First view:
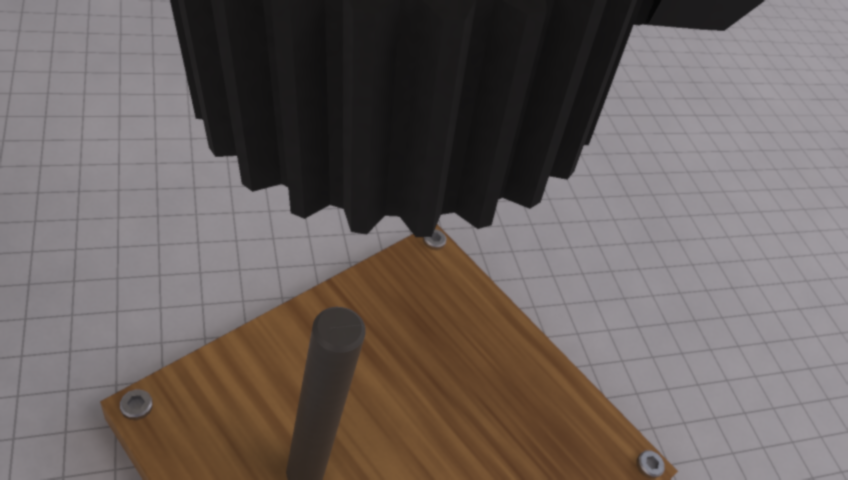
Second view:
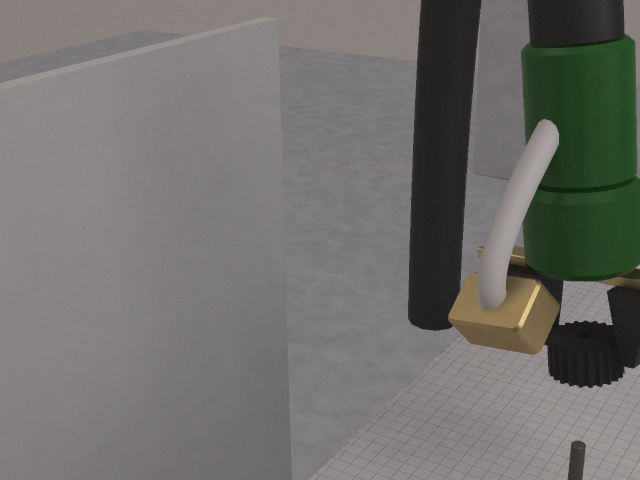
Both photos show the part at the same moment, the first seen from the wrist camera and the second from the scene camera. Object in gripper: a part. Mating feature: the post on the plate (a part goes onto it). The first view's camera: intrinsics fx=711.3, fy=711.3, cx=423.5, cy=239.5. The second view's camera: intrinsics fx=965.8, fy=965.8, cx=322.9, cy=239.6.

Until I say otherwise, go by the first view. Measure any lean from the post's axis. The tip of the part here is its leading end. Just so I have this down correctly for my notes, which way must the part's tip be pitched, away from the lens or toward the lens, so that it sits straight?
Toward

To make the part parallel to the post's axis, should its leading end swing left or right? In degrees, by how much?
Left, 7°
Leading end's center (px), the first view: (397, 82)
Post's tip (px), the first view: (339, 326)
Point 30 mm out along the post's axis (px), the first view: (371, 193)
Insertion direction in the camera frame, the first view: [-0.21, 0.62, 0.76]
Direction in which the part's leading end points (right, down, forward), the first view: [-0.09, 0.62, 0.78]
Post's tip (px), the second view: (578, 443)
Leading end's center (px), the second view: (586, 371)
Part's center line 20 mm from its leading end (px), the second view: (585, 337)
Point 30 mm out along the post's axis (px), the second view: (583, 397)
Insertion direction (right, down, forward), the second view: [0.01, 0.93, 0.38]
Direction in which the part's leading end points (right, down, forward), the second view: [0.11, 0.95, 0.30]
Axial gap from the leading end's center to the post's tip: 47 mm
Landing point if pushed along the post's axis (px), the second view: (578, 443)
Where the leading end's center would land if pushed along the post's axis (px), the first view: (339, 326)
